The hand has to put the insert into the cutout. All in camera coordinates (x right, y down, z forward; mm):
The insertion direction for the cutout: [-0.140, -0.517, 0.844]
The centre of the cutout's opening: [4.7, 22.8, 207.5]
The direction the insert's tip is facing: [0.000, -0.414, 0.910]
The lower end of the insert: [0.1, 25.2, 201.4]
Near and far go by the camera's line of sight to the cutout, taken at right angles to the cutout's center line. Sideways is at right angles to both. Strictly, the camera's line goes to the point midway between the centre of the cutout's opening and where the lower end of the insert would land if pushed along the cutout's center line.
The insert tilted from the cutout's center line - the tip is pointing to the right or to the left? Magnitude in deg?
6° right
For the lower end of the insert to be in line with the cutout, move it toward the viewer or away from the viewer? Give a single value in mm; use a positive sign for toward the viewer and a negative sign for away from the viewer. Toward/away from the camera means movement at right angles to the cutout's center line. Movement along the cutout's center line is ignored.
-2
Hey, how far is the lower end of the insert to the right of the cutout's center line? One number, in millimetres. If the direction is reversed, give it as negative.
-5
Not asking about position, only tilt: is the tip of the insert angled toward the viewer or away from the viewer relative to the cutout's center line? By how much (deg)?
9° away
